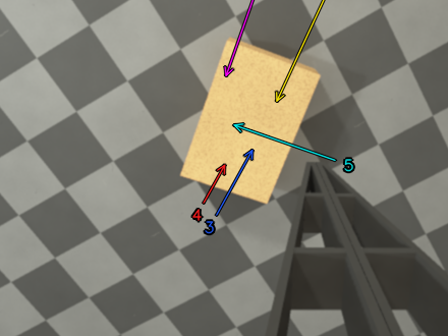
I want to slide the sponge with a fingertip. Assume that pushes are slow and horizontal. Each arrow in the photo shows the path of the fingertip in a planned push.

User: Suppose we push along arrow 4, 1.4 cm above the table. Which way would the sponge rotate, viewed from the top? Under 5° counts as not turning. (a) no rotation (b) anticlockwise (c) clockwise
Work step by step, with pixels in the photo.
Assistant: The push goes from (203, 202) to (224, 165).
In the photo, it goes mostly up.
The center of mass is at (248, 120).
The push's line passes through the center of mass.
Pushing up, through the center of mass, slides it with almost no turn.
Answer: a
